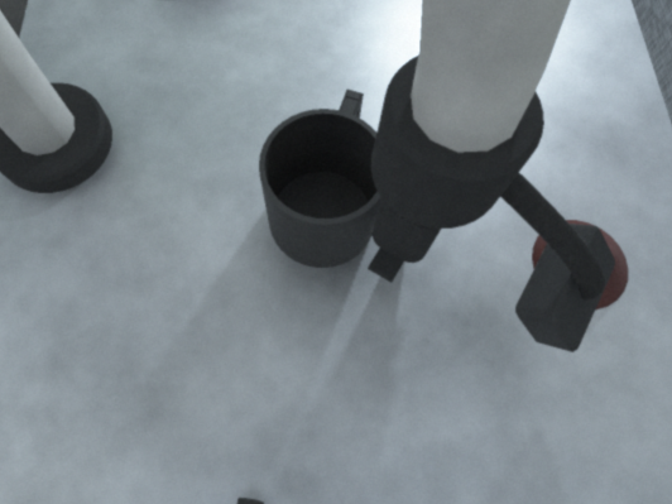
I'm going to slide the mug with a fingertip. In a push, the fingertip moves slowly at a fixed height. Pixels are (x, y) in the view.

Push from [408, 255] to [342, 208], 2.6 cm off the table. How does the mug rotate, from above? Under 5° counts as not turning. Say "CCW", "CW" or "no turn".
no turn
